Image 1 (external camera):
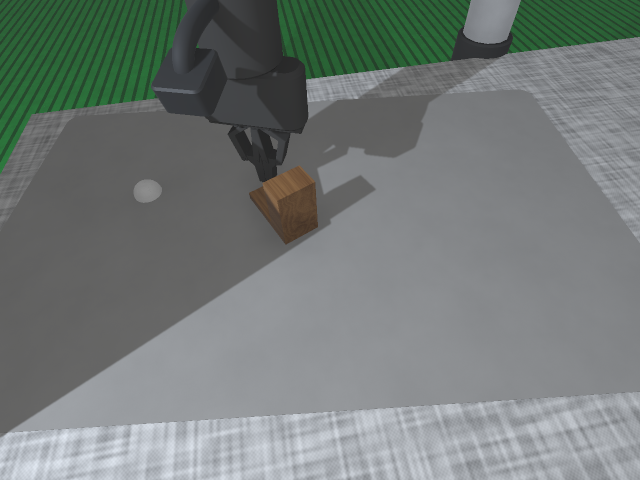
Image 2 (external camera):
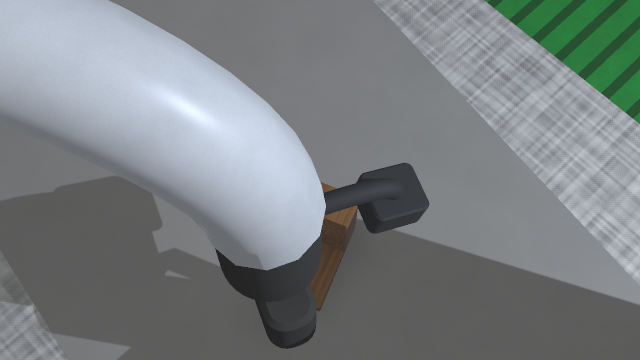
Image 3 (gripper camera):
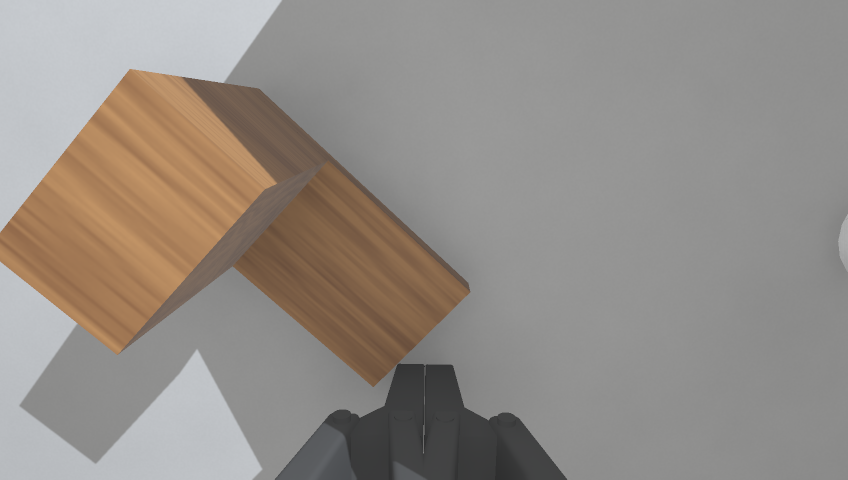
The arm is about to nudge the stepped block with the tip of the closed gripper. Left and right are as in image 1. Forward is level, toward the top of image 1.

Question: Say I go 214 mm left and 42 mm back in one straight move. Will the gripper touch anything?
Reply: Yes.
